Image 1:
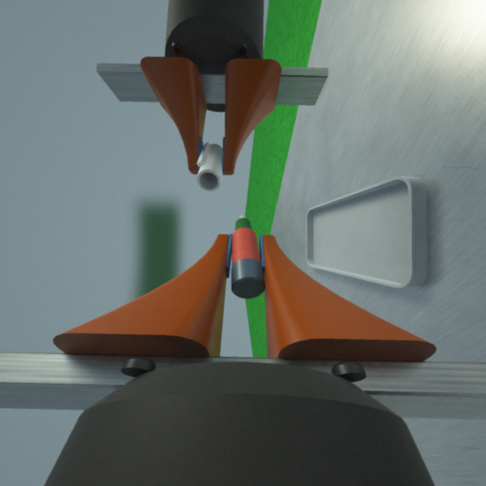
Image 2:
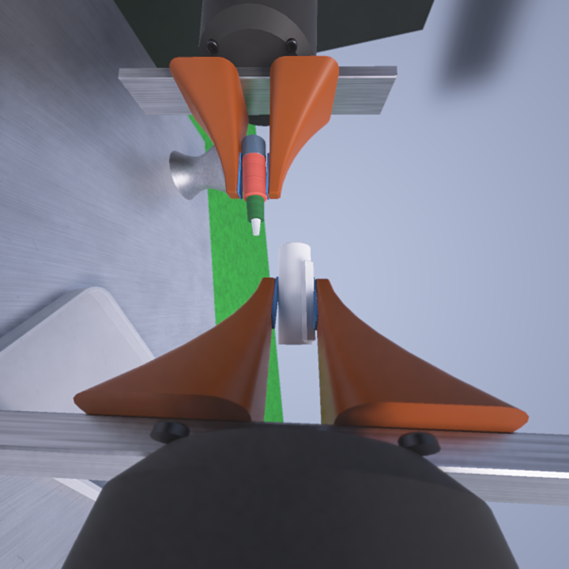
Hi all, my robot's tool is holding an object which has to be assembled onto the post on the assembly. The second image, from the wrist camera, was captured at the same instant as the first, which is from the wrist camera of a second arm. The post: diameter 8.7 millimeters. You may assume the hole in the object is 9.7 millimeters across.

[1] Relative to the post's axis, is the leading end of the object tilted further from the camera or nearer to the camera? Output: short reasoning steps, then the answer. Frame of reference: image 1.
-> Leading end at x=208, y=181
30 mm back along its center line: x=214, y=157
If it were straight, that would be at x=213, y=163
The difference has a component of 5.4 px nearer to the camera
At about 1.62 px/mm, that's 5.4 / 1.62 = 3.3 mm
Its rear end leans asin(3.3 / 30) = 6° that way, so its leading end points further from the camera
=> further
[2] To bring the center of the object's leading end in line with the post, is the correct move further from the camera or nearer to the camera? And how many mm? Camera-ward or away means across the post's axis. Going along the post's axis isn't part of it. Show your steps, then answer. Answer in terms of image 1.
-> Image 1: leading end at x=208, y=181, post at x=242, y=217
Image 2: leading end at x=294, y=248, post at x=256, y=234
Let g be the gap along the axis, d the offset away from image 1's camera, and s the offset to the right in image 1
s ≈ -18.6 mm
In image 1 it looks 20.1 mm out along the axis: 0.53 g - 0.84 d - 0.14 s = 20.1
In image 2 it looks 5.3 mm out along the axis: 0.94 g + 0.32 d + 0.08 s = 5.3
Solving: g = 11.8 mm, d = -13.4 mm
=> 13.4 mm further
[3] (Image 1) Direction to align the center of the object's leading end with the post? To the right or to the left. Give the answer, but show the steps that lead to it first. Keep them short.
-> Leading end at x=208, y=181, post at x=242, y=217
Gap along the axis ≈ 11.7 mm
Pushed straight on, it lands at x=206, y=190
Its miss has a component of 37.0 px to the left
Scale that way ≈ 1.99 px/mm
Offset = 37.0 / 1.99 = 18.6 mm
=> right
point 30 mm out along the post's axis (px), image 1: x=240, y=192
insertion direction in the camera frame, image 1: [0.06, 0.63, -0.78]
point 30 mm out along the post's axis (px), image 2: x=258, y=298
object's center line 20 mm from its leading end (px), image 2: x=294, y=298
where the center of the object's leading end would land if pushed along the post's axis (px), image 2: x=292, y=219
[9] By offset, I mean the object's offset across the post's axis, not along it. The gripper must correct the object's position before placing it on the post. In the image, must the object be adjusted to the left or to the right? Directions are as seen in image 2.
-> To the left
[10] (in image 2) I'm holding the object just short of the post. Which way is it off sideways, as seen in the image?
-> Right.
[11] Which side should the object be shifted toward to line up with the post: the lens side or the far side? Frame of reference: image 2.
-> the far side
